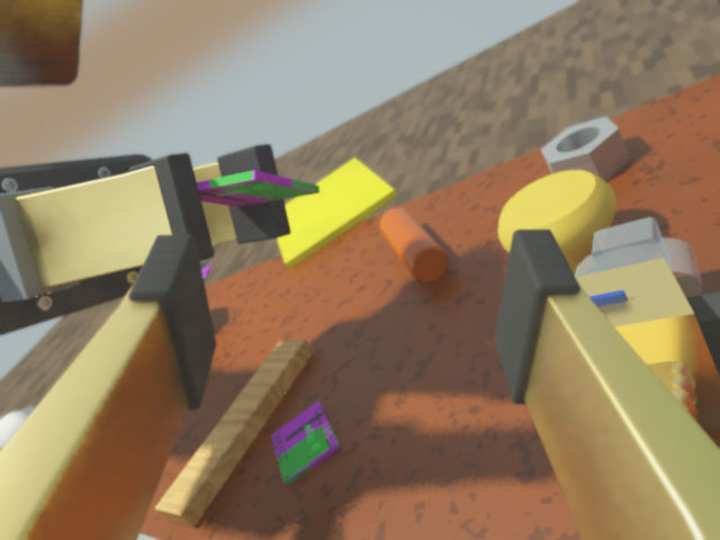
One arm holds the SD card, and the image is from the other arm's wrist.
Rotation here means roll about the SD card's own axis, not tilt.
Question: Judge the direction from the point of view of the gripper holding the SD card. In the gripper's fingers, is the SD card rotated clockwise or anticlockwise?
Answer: Anticlockwise
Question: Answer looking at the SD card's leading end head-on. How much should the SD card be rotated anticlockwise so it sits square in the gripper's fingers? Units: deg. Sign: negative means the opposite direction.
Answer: +15.8
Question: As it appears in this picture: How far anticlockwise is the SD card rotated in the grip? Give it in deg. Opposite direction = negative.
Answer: -15.8
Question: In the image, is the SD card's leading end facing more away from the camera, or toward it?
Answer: Toward
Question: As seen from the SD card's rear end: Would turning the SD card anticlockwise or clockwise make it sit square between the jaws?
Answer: Clockwise
